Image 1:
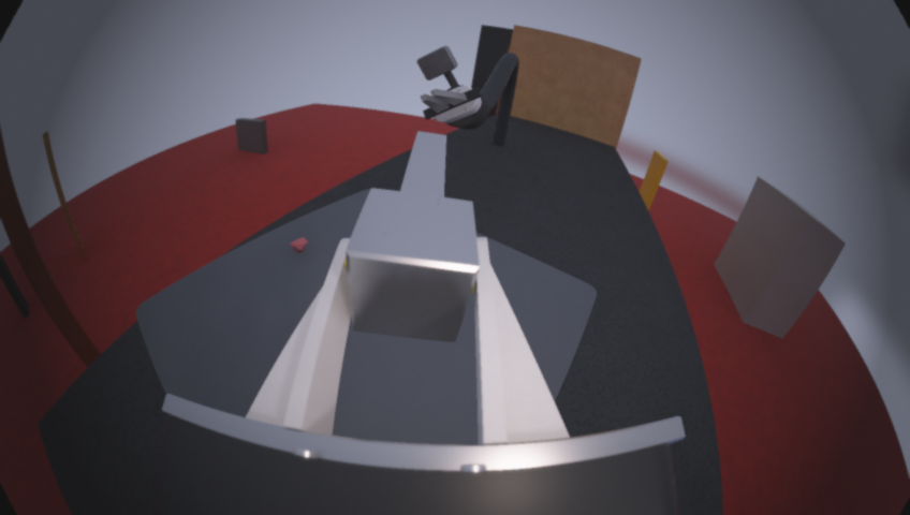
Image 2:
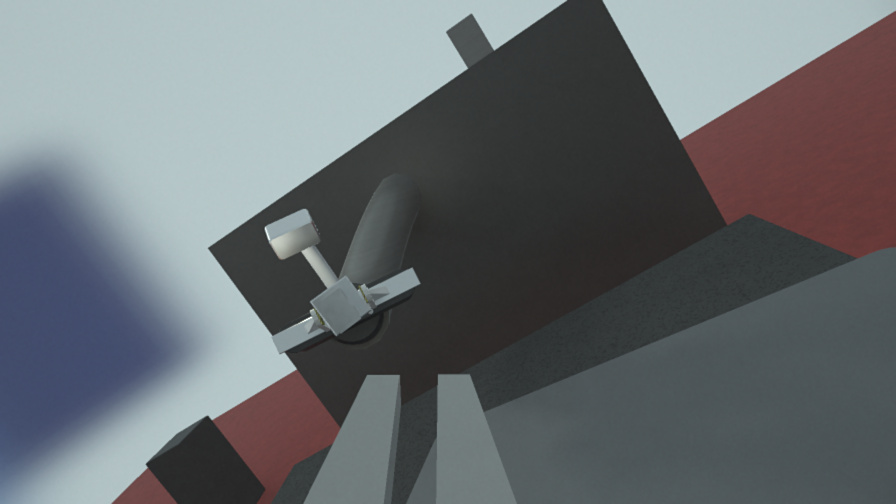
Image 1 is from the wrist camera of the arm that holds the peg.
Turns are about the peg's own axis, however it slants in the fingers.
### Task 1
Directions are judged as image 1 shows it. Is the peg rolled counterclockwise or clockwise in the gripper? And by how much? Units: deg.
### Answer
Clockwise, 11 deg
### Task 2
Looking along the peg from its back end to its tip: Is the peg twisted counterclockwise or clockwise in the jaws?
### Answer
Clockwise
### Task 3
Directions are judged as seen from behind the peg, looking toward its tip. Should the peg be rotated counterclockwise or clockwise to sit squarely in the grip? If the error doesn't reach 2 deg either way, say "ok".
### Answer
Counterclockwise
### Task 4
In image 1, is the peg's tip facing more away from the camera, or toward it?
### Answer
Away
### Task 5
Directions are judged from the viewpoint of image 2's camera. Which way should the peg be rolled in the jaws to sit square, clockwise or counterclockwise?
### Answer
Clockwise
